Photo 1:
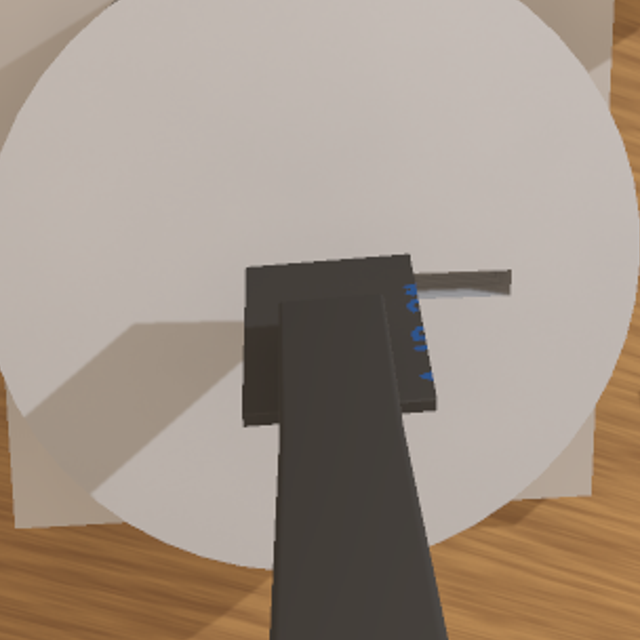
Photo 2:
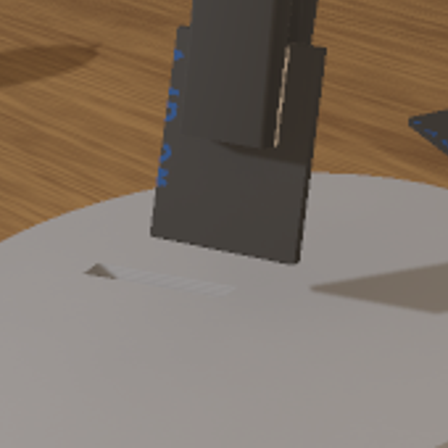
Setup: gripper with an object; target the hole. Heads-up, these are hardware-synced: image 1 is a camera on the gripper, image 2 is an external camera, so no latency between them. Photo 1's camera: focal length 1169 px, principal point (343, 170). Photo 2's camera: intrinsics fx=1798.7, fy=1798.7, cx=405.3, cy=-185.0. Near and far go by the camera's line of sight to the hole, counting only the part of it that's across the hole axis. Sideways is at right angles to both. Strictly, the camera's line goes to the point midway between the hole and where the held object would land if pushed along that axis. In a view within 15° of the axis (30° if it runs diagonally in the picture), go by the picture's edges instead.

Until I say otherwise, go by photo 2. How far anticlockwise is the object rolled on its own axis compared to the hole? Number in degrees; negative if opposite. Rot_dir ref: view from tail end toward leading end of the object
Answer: +5
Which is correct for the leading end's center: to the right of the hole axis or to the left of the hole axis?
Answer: Right
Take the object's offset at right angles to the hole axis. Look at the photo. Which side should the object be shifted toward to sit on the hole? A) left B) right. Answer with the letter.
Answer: A
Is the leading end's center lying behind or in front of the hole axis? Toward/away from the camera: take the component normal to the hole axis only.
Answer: In front
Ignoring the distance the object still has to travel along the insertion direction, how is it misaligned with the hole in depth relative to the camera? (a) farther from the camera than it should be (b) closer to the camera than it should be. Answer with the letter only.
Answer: b
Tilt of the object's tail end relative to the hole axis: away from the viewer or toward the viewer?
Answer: Away
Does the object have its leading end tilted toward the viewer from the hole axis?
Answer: Yes
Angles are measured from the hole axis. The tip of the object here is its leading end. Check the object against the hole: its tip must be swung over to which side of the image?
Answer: Right
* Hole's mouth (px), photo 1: (430, 285)
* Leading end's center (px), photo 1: (328, 265)
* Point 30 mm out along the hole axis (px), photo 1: (471, 354)
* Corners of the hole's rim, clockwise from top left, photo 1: (348, 275), (511, 269), (510, 295), (348, 301)
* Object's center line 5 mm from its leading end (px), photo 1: (329, 285)
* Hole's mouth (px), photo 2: (159, 280)
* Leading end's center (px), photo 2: (223, 250)
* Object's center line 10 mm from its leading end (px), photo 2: (232, 183)
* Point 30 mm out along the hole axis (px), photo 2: (143, 99)
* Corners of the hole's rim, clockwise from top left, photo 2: (83, 273), (98, 262), (237, 286), (222, 298)
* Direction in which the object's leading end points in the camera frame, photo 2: [-0.13, 0.99, -0.06]
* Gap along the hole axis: 10.8 mm
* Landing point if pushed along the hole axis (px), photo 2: (228, 317)
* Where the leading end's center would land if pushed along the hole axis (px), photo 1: (321, 245)
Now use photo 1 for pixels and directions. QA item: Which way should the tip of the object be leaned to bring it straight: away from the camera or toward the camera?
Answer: The tip should be leaned 15° away from the camera.
